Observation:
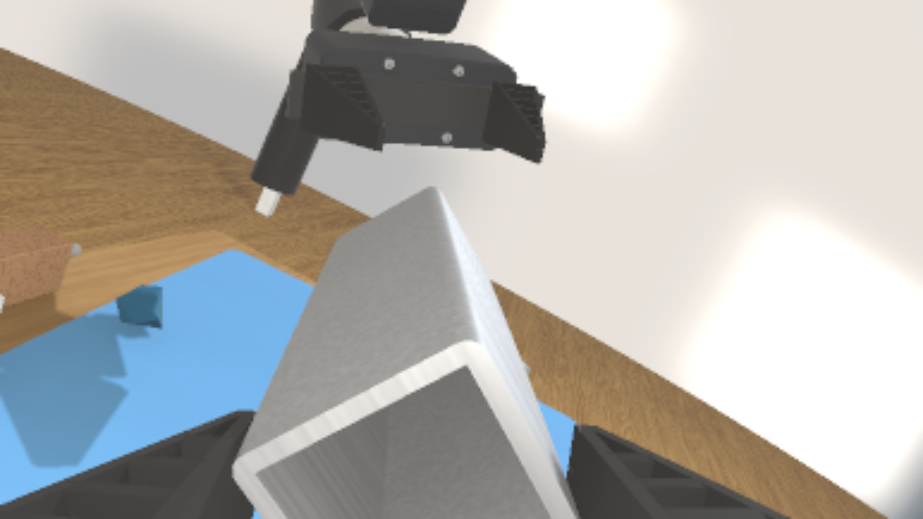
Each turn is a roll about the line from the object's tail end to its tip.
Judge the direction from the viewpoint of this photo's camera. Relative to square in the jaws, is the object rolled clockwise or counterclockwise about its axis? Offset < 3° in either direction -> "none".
counterclockwise
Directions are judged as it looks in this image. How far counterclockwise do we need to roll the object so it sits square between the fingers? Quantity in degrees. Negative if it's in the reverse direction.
-32
